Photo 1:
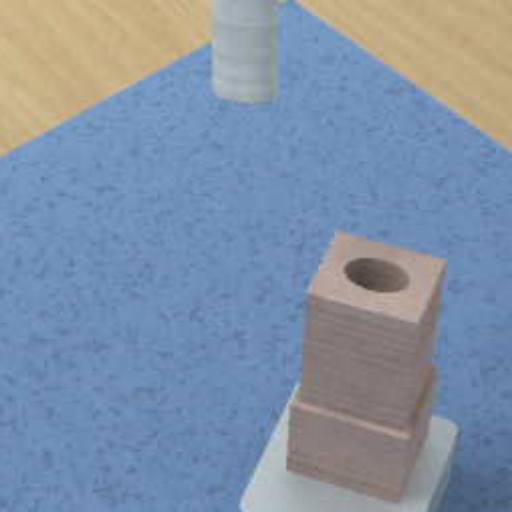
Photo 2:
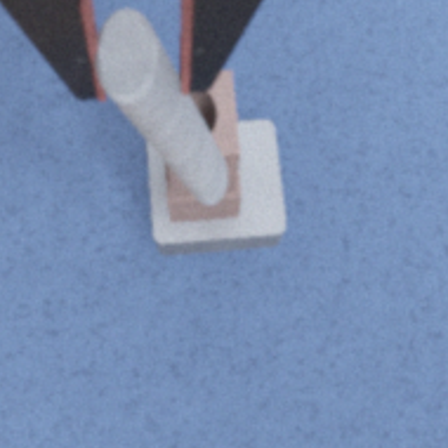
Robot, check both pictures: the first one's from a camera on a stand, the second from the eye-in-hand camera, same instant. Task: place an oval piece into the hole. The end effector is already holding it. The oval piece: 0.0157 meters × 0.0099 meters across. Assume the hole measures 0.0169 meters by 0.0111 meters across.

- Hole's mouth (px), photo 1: (377, 275)
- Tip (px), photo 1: (245, 95)
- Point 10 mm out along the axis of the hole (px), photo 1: (380, 246)
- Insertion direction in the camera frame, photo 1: [0.02, 0.61, 0.79]
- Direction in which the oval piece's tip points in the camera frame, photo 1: [0.04, 0.74, 0.67]
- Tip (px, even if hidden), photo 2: (208, 175)
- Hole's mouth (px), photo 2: (200, 112)
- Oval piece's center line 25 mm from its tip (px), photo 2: (191, 150)
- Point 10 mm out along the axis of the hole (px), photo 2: (199, 100)
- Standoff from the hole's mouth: 45.2 mm
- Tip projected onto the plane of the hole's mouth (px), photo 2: (208, 222)
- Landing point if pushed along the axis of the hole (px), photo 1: (242, 236)

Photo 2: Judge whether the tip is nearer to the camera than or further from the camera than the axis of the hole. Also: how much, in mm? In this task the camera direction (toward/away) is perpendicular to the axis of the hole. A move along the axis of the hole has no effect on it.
Nearer, 35.9 mm

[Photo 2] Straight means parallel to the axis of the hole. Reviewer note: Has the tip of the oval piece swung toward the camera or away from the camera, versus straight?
The tip has swung 5° away from the camera.

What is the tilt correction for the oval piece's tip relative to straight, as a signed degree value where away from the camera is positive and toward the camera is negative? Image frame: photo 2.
-5°

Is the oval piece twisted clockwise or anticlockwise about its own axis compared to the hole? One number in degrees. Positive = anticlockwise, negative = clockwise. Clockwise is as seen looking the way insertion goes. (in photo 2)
0

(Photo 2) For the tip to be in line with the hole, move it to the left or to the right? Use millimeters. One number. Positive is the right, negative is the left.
-2.2

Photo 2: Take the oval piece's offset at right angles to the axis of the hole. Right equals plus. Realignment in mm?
-2.2 mm

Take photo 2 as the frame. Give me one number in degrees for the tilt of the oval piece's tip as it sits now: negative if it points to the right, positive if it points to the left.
-9°
